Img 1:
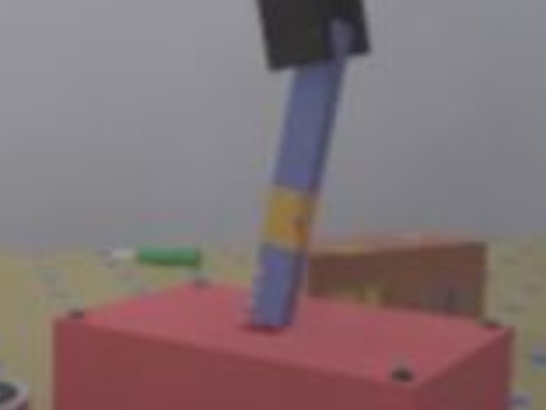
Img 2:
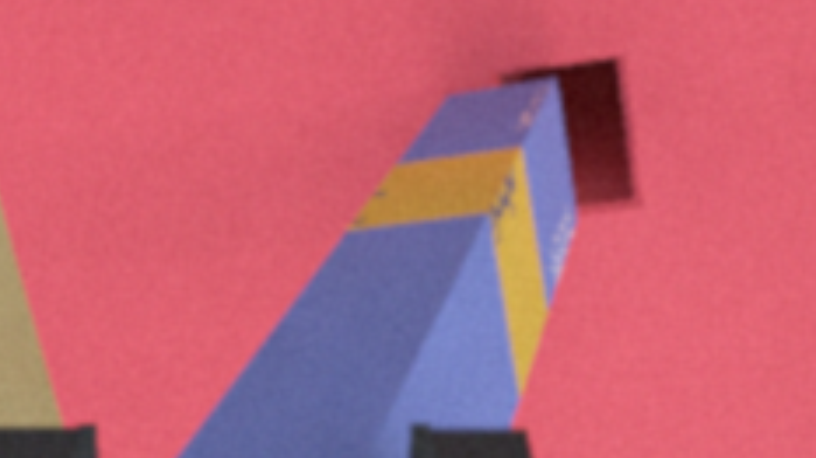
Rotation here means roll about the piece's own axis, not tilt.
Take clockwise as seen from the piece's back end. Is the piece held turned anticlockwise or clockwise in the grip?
Anticlockwise

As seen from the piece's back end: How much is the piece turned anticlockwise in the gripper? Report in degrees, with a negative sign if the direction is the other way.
11

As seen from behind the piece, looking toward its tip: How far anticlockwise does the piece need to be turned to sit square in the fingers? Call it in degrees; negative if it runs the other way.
-11

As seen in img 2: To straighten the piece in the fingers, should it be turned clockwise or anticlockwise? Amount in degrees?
Clockwise, 11 degrees
